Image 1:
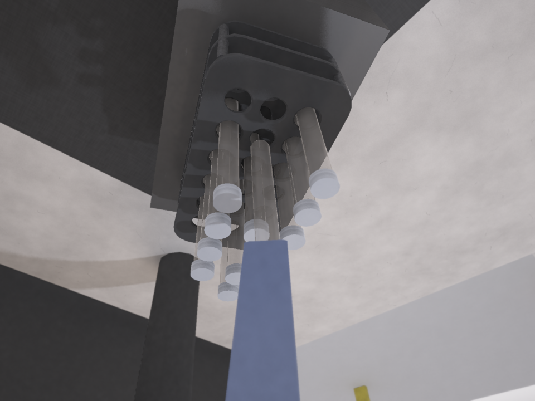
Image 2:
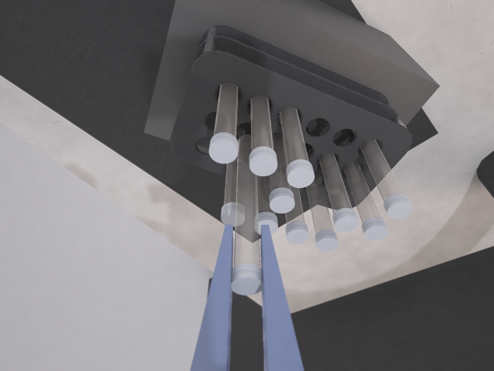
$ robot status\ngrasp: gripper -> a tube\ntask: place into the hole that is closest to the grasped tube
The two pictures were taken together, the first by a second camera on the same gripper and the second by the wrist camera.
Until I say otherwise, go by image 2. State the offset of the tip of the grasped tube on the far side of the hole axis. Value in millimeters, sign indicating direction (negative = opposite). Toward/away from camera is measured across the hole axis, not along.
2

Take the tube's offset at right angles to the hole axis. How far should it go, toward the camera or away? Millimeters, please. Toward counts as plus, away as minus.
+2 mm
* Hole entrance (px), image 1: (262, 140)
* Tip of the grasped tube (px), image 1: (259, 146)
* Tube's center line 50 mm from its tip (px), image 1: (266, 220)
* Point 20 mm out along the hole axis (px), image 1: (264, 164)
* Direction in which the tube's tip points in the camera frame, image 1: [-0.06, -0.71, 0.70]
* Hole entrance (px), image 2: (247, 133)
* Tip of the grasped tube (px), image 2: (247, 141)
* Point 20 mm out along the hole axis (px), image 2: (247, 154)
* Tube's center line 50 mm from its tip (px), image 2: (247, 205)
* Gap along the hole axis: 6 mm
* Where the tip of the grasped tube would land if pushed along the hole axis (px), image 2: (247, 135)
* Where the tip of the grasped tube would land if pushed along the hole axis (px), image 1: (259, 140)
